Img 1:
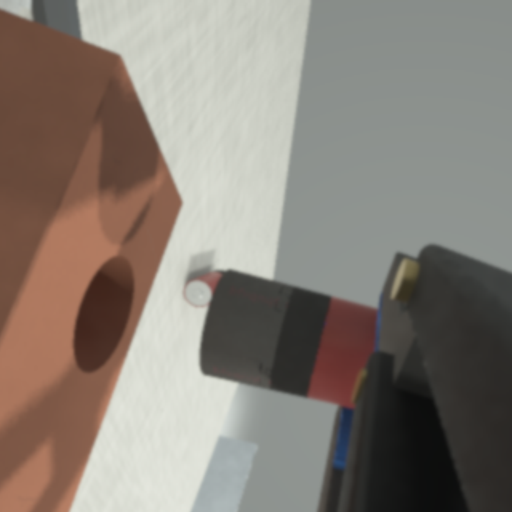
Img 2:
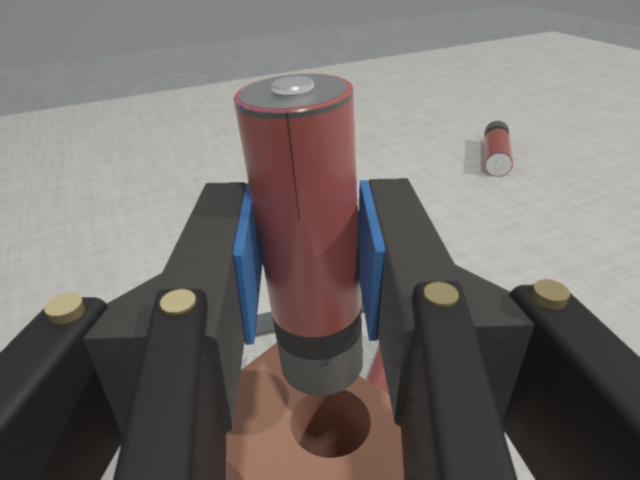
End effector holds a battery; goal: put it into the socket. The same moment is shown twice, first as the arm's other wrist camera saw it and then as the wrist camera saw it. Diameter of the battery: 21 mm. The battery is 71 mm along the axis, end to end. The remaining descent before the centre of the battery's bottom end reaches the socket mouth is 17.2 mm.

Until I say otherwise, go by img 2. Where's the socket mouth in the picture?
(330, 420)
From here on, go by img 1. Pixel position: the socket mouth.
(106, 314)
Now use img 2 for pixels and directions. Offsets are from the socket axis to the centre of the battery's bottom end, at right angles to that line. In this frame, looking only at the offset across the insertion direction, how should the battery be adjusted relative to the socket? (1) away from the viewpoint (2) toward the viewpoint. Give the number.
2
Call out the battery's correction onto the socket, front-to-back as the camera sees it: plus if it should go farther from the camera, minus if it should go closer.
-5.0 mm
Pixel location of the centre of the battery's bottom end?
(322, 362)
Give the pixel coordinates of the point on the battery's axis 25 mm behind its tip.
(314, 287)
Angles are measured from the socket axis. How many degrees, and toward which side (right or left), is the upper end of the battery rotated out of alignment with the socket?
3° to the left
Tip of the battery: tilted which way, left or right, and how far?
3° to the right
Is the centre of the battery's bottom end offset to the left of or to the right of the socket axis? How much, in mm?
1.7 mm left
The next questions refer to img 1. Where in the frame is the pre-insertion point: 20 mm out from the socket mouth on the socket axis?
(222, 346)
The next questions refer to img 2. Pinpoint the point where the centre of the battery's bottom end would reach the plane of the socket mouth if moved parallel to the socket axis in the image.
(323, 404)
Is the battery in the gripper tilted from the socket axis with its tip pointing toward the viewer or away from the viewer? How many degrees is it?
0 deg
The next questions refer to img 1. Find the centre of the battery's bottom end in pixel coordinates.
(216, 321)
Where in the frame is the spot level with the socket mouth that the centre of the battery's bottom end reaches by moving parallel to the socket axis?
(120, 294)
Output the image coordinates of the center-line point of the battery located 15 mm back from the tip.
(295, 341)
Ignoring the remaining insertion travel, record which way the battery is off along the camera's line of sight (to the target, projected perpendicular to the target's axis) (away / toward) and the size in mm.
Away, 3.2 mm
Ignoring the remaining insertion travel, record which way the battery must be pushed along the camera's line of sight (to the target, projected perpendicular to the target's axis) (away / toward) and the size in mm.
Toward, 3.2 mm
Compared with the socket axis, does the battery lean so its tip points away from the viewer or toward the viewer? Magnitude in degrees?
1 deg away
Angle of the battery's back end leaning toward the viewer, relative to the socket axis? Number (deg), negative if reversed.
1
